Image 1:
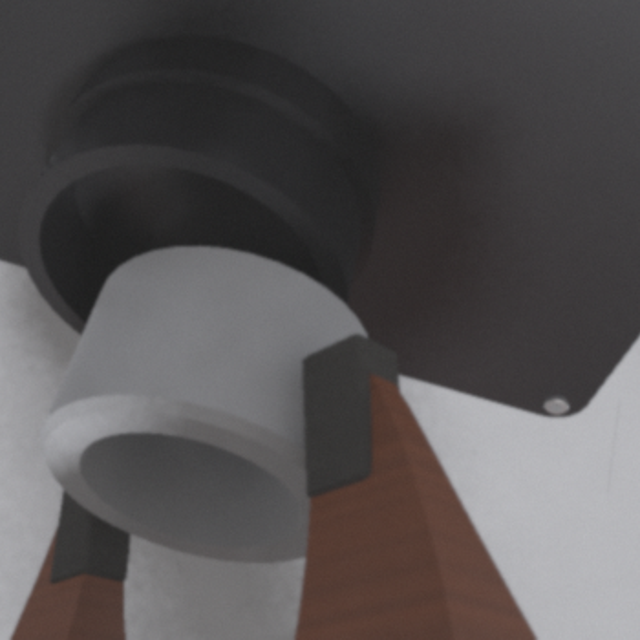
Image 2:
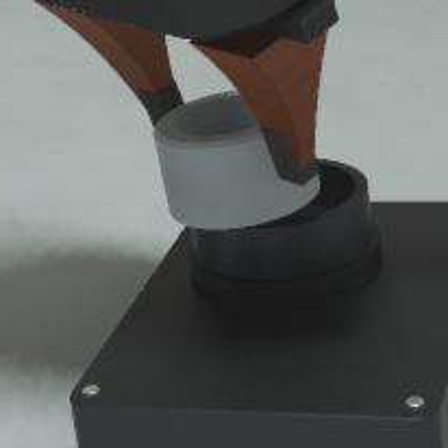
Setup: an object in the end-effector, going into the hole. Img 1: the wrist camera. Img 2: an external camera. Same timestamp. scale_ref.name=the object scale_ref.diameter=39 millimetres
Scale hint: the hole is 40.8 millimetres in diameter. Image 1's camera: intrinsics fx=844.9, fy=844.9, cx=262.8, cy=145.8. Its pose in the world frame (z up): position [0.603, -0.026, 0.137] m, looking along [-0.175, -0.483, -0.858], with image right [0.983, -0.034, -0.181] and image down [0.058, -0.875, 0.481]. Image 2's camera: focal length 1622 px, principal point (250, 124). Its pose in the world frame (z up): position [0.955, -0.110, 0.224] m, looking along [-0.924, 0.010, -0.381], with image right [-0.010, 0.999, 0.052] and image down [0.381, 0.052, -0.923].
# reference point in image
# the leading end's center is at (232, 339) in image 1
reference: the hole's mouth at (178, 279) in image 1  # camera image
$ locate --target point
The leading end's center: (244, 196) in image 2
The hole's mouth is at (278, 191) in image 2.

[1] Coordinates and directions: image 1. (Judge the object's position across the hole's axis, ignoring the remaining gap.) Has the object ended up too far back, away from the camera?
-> Yes
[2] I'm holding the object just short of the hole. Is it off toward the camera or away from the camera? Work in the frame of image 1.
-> It's off away from the camera.
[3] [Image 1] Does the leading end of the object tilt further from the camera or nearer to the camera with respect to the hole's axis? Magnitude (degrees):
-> Nearer, 4 degrees
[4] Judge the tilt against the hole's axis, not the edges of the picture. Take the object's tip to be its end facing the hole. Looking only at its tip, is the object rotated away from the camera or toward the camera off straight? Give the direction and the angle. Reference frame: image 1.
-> Toward the camera, 4°
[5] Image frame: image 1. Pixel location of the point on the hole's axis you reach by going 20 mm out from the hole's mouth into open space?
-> (131, 401)
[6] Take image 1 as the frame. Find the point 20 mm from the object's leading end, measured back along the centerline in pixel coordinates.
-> (194, 474)
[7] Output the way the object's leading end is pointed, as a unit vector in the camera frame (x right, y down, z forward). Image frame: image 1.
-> [0.21, -0.66, 0.72]
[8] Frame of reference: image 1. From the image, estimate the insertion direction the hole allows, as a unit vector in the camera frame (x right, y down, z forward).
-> [0.21, -0.61, 0.76]
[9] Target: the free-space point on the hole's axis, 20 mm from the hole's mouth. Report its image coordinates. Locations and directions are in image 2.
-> (270, 119)
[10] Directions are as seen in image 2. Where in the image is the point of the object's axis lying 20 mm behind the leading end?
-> (230, 123)
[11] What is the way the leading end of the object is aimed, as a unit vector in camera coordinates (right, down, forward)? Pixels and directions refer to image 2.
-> [0.17, 0.93, 0.34]
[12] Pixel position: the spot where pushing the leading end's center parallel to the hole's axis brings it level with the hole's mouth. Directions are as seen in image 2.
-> (245, 205)
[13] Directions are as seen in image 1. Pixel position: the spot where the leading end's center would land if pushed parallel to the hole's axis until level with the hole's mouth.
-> (237, 326)
